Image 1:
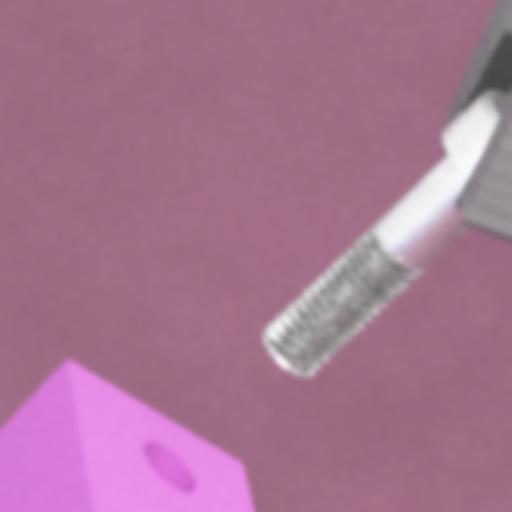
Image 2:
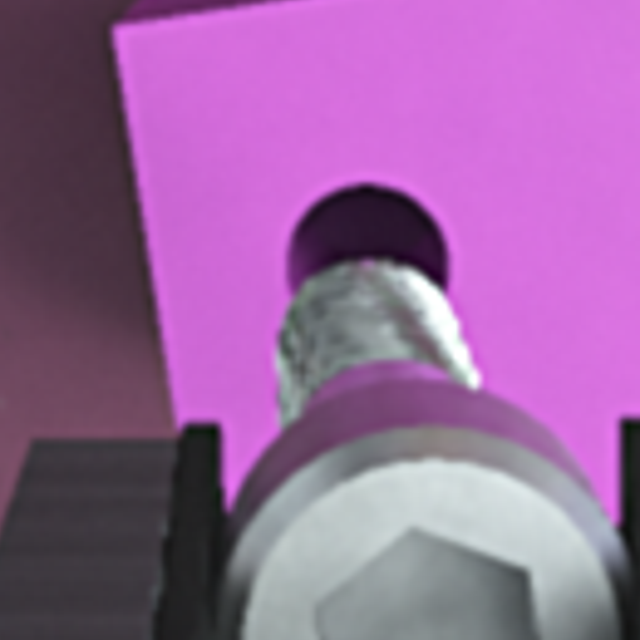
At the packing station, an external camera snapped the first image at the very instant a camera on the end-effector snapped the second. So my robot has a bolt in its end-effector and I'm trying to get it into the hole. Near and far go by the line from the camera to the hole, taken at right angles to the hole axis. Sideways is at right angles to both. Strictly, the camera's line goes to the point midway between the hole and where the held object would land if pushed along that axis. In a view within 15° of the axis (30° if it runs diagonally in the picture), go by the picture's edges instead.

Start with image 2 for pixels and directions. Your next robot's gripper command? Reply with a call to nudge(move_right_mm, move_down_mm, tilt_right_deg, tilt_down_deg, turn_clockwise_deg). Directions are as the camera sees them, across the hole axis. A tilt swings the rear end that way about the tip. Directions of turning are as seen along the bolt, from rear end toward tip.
nudge(-0.3, 0.7, -3, 1, 0)
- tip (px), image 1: x=286, y=353
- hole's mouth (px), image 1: x=169, y=467
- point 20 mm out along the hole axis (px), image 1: x=239, y=395
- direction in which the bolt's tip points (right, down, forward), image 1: [-0.60, 0.66, 0.45]
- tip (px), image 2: x=366, y=350
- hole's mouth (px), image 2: x=367, y=265
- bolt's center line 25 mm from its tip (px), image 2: x=386, y=442
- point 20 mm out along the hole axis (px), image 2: x=363, y=321
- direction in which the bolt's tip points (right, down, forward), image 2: [-0.02, 0.00, 1.00]
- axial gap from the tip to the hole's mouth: 32.4 mm
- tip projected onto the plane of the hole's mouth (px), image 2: x=372, y=256
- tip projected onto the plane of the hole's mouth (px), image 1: x=172, y=470
